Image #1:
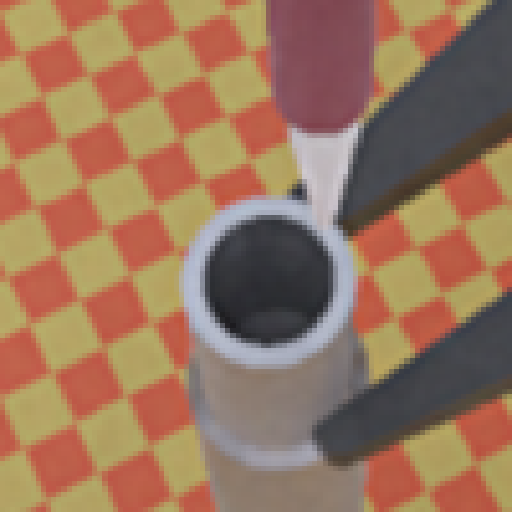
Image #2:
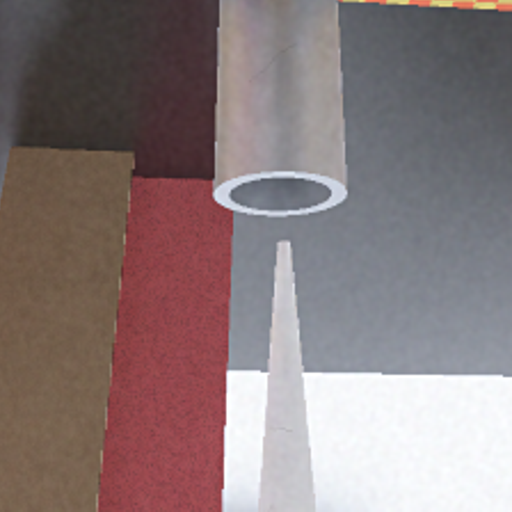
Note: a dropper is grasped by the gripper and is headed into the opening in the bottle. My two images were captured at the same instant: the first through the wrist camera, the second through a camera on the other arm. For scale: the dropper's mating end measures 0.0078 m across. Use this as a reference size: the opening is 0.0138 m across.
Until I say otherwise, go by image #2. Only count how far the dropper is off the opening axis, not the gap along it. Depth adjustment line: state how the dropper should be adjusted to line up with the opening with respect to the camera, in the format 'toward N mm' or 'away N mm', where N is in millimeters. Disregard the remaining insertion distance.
away 6.8 mm
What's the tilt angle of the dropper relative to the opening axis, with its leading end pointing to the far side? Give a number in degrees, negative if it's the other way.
0
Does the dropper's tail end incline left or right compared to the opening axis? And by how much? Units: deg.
0 degrees
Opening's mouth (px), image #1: (268, 280)
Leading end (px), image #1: (325, 222)
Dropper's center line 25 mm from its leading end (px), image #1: (323, 138)
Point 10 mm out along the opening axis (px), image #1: (266, 251)
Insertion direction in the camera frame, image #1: [-0.03, 0.49, 0.87]
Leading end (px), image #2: (284, 242)
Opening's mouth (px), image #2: (280, 194)
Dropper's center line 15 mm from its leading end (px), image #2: (285, 376)
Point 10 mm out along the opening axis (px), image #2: (281, 272)
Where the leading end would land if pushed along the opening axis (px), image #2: (283, 177)
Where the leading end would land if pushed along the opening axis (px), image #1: (325, 246)
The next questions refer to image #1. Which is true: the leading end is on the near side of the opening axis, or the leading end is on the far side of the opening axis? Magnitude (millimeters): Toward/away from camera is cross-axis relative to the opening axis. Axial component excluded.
3.1 mm to the far side
